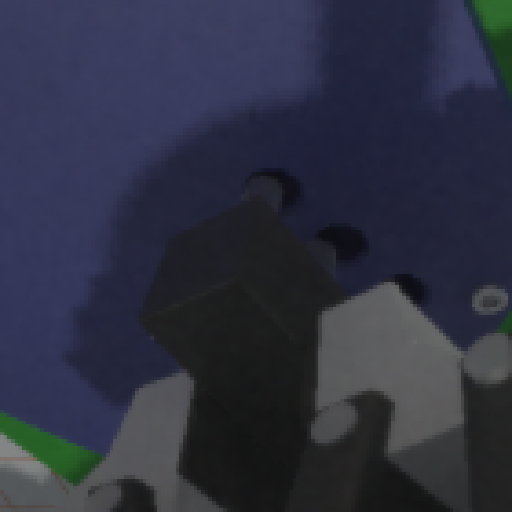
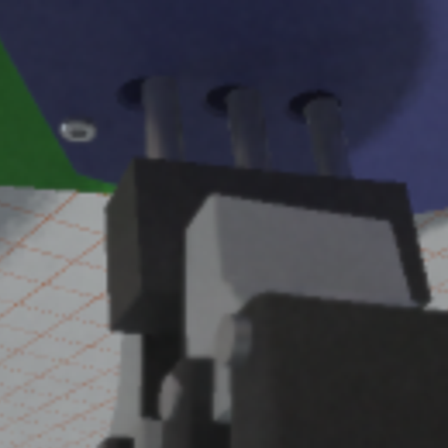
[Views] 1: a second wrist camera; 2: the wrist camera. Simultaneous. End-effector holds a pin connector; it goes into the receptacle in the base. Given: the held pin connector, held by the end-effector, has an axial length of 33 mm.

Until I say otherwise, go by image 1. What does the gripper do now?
Tilt the pin connector's rear end 2° away from the camera, pivoting on its leading end. Roll it 9° counterclockwise, as seen from its rear end. Shift the pin connector 2.5 mm right and 0.9 mm toward the camera. Then slide it straight in.
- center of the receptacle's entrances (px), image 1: [338, 246]
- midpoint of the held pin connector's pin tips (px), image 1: [318, 253]
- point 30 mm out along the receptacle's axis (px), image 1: [328, 396]
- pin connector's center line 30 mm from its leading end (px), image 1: [297, 396]
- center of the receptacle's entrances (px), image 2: [230, 101]
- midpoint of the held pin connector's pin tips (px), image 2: [243, 97]
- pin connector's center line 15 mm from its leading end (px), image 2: [256, 191]
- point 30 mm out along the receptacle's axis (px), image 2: [246, 298]
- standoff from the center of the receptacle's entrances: 0.8 mm
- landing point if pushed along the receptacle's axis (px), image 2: [243, 92]
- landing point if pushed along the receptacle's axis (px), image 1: [318, 250]
